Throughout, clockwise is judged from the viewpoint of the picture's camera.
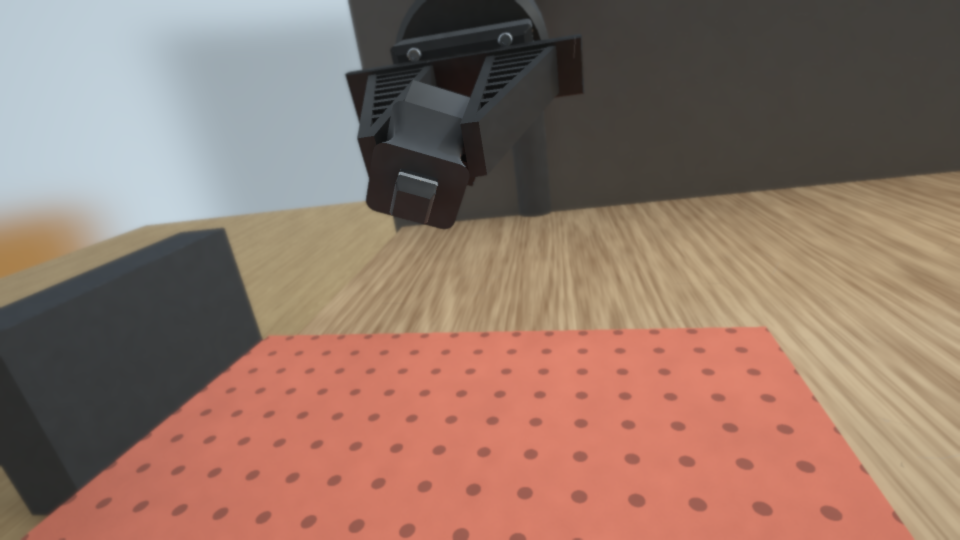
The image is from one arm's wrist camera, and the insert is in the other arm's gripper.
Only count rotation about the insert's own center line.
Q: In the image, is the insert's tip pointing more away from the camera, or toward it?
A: toward
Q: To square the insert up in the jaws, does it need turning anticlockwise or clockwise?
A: anticlockwise
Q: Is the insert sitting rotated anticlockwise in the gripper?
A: no
